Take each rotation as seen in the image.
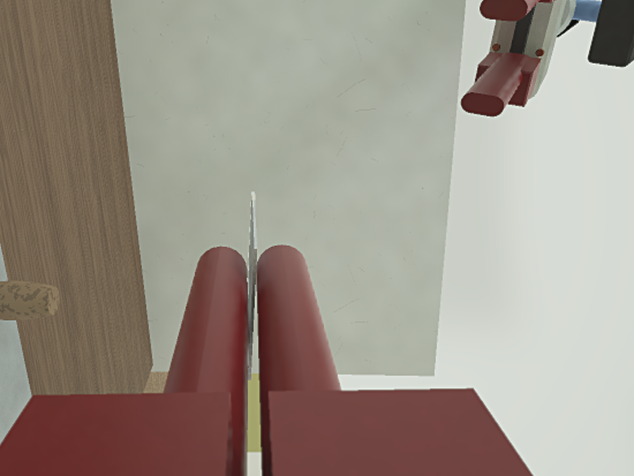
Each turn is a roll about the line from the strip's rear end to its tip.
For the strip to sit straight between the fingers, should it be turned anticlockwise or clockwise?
Anticlockwise

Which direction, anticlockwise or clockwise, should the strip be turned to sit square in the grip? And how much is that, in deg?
4° anticlockwise
